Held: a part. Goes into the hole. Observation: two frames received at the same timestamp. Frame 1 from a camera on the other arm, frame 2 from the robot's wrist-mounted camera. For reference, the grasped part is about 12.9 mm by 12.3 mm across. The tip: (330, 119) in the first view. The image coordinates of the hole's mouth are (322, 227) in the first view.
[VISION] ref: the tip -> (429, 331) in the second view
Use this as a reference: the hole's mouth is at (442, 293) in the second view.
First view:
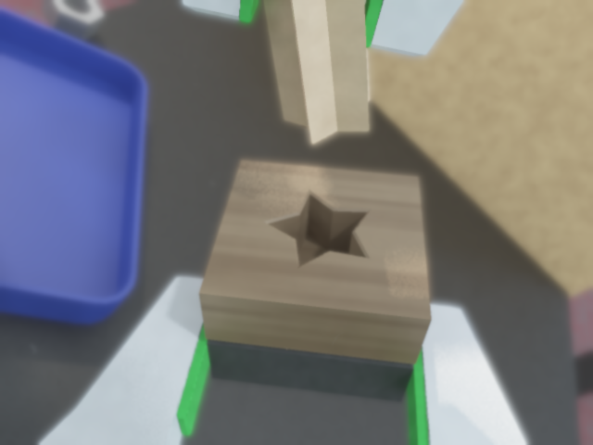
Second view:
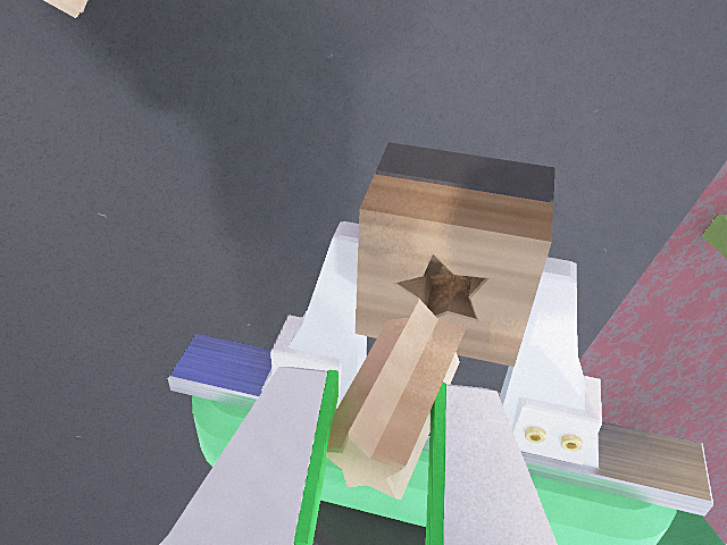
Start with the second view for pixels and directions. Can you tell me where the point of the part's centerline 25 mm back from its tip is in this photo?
(365, 461)
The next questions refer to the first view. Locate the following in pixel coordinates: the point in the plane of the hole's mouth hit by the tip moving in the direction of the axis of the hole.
(323, 202)
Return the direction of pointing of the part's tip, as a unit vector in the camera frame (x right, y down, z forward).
[0.14, 0.72, 0.68]
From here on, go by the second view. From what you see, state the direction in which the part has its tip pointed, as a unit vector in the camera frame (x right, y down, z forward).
[0.41, -0.61, 0.68]
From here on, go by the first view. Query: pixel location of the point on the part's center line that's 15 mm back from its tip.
(320, 14)
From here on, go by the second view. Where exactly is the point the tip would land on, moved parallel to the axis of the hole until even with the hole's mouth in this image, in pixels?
(444, 267)
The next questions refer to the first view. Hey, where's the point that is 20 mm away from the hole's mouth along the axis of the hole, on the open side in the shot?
(332, 115)
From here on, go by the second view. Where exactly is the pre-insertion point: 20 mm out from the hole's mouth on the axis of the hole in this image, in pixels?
(422, 377)
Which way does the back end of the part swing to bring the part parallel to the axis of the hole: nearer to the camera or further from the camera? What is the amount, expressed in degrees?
nearer, 1 degree
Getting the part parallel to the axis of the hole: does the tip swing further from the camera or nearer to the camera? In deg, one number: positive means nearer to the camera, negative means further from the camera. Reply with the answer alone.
-1
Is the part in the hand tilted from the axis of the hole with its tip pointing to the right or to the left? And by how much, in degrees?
right, 10 degrees
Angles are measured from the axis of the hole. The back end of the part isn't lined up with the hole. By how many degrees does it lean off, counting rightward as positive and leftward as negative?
-10°
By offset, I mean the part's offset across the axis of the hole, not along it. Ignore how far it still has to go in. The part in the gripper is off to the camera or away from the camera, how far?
To the camera, 6 mm.
